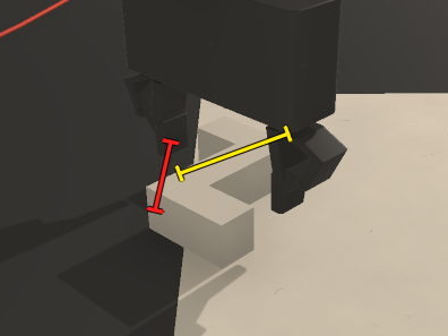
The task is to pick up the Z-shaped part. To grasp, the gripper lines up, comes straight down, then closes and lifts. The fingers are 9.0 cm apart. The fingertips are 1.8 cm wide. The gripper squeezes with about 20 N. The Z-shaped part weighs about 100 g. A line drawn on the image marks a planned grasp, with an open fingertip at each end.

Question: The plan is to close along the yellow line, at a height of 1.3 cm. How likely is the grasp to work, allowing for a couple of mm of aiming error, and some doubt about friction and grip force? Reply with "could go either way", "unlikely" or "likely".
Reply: likely
